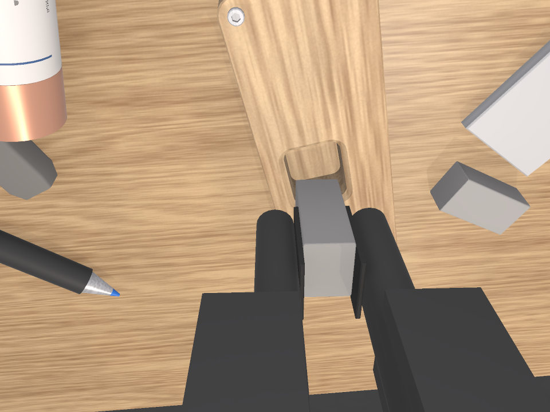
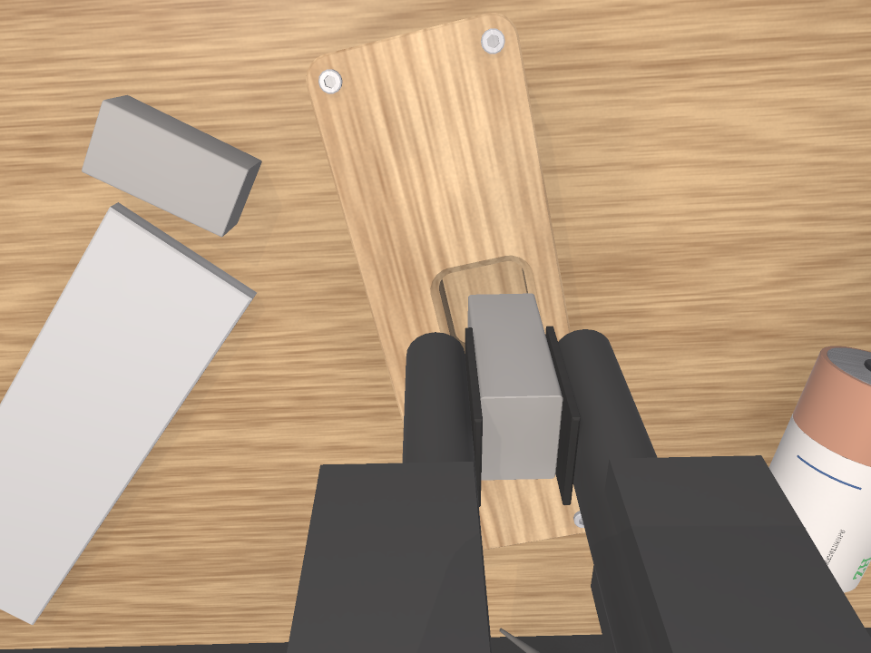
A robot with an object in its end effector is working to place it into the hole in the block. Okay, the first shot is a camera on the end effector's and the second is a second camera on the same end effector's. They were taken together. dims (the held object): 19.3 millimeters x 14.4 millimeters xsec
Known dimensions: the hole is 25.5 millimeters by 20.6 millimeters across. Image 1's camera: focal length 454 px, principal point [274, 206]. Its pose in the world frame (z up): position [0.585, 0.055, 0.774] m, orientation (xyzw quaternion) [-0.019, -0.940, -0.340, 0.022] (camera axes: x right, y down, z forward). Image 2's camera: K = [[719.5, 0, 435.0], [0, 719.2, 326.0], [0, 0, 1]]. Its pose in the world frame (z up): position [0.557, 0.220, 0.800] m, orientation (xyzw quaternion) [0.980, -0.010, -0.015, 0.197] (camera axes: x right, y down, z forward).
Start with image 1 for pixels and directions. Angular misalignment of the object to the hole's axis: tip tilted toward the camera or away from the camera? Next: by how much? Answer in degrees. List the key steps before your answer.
Tip at [315, 203]
30 mm back along its center line: [325, 255]
If it were straight, that would be at [328, 266]
The difference has a component of 10.5 px toward the camera
At about 2.3 px/mm, that's 10.5 / 2.3 = 4.6 mm
Its tail end leans asin(4.6 / 30) = 9° that way, so its tip points away from the camera
Final answer: Away, 9°

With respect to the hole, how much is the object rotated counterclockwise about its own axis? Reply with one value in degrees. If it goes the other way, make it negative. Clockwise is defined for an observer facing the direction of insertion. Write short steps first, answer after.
Across its tip, its midline runs from [295, 203] to [336, 203]
Matched to the hole, that would run from [295, 207] to [336, 199]
So it's rolled about 12° clockwise
Final answer: -12

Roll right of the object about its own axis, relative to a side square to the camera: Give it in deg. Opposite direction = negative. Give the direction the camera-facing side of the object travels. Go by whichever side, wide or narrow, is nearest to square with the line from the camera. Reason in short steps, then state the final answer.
Across its tip, its midline runs from [295, 203] to [336, 203]
Square to the camera, that would run from [295, 207] to [336, 199]
So it's rolled about 11° right
Final answer: 11

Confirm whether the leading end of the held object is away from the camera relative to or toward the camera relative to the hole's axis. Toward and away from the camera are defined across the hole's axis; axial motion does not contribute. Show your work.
Image 1: tip at [315, 203], hole at [316, 177]
Image 2: tip at [500, 331], hole at [489, 319]
Let g be the gap along the axis, d the offset away from image 1's camera, and s the offset to the right in image 1
s ≈ -2.2 mm
In image 1 it looks 9.0 mm out along the axis: 0.6 g + 0.8 d + 0.01 s = 9.0
In image 2 it looks 3.0 mm out along the axis: 0.38 g - 0.92 d + 0.08 s = 3.0
Solving: g = 12.7 mm, d = 1.8 mm
Final answer: Away
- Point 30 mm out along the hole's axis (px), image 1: [328, 232]
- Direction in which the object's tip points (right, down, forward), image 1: [-0.01, -0.52, 0.86]
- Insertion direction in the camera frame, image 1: [-0.05, -0.64, 0.77]
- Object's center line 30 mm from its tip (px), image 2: [514, 415]
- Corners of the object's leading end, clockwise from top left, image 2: [468, 294], [534, 292], [530, 366], [467, 367]
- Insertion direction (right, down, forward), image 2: [0.02, -0.39, 0.92]
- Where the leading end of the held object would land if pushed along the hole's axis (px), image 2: [496, 310]
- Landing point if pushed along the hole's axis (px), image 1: [311, 182]
